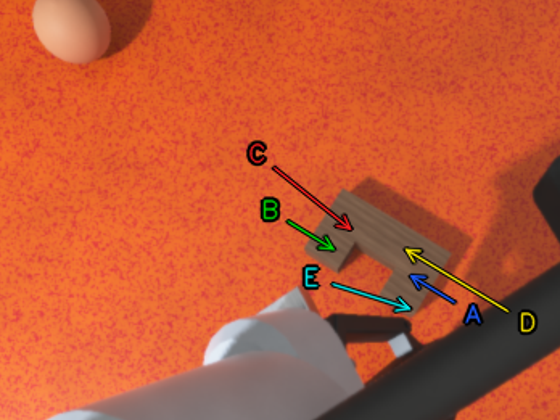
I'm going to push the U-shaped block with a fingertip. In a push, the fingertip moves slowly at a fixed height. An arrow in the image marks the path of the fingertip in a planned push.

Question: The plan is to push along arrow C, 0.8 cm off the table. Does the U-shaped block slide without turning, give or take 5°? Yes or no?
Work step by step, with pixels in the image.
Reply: The push goes from [274, 167] to [350, 228].
In the image, it goes mostly right.
The center of mass is at [379, 250].
The push's line passes through the center of mass.
Pushing right, through the center of mass, slides it with almost no turn.
Answer: Yes
